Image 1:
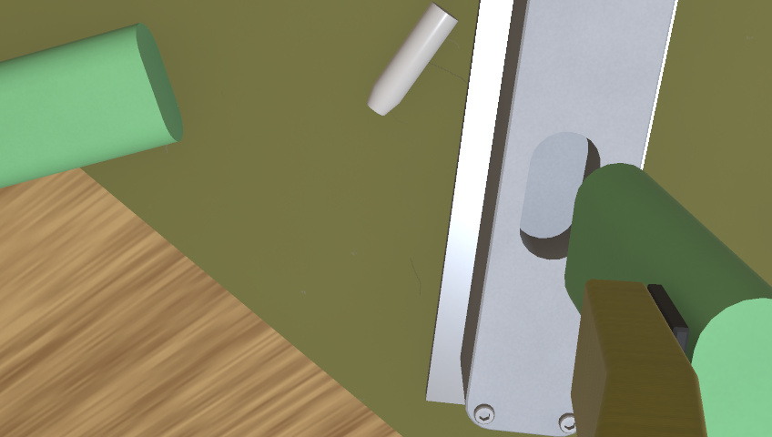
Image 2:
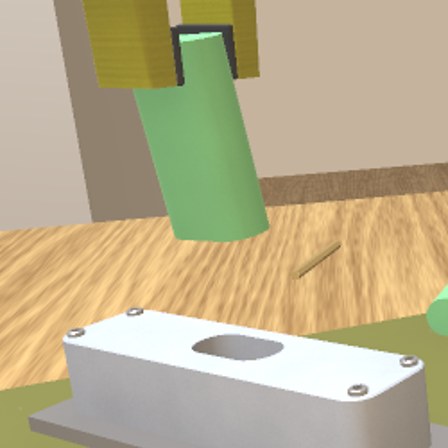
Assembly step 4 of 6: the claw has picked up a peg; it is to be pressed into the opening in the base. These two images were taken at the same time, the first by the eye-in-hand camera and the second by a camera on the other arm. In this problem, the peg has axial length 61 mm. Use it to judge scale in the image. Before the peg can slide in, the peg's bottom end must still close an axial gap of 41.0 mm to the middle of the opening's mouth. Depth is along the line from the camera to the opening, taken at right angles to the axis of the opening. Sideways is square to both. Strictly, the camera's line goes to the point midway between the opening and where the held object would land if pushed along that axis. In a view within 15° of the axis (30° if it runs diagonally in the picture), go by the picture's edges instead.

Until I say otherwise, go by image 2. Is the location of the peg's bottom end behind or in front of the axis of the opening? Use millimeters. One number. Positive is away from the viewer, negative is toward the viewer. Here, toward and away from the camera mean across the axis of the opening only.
-5.3
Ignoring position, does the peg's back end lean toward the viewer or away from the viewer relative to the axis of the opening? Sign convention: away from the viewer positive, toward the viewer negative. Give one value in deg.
-3
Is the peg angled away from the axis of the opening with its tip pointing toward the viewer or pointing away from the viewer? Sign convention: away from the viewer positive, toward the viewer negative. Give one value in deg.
3
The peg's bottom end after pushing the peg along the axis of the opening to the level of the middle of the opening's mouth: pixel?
(239,352)
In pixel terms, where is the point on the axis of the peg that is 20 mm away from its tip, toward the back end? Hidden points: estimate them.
(206,171)
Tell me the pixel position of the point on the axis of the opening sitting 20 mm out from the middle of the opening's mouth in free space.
(229,289)
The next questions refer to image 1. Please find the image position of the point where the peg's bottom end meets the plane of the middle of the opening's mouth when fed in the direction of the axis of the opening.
(574,183)
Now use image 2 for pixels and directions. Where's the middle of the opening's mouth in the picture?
(237,346)
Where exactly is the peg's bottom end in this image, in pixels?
(222,231)
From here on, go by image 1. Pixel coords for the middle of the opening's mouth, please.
(559,197)
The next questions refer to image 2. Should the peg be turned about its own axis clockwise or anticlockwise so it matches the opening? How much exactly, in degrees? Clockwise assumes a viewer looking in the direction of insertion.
3° clockwise
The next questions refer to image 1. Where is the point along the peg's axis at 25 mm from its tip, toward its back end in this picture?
(651,292)
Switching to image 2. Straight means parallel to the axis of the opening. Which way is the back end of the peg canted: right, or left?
It's canted left.
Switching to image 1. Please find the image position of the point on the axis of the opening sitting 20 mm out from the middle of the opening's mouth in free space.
(573,223)
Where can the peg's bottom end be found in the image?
(609,239)
